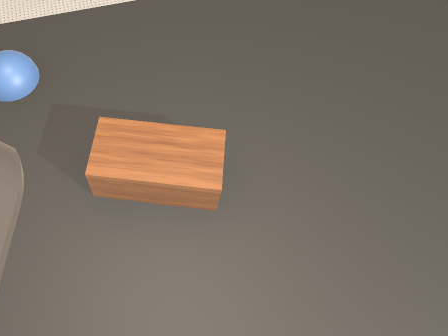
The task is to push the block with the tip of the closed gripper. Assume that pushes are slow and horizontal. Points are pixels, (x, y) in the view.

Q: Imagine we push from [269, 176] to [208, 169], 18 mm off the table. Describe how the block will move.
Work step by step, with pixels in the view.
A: In the view, it goes mostly left.
The center of mass is at [158, 164].
The push's line passes through the center of mass.
Pushing left, through the center of mass, slides it with almost no turn.
Answer: It slides along with almost no turn.
